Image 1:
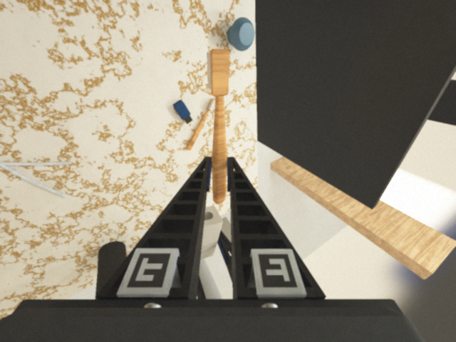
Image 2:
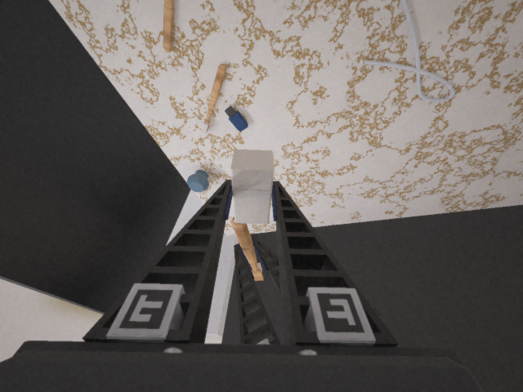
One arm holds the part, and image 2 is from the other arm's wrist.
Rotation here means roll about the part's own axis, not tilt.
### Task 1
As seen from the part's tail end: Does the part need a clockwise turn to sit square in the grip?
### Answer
Yes
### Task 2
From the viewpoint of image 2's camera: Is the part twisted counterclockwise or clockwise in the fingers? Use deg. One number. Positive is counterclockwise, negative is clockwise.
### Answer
-24
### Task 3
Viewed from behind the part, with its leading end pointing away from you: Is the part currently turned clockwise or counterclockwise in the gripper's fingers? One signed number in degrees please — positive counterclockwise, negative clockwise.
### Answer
24
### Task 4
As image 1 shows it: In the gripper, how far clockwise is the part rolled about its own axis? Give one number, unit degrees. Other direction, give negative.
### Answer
-24
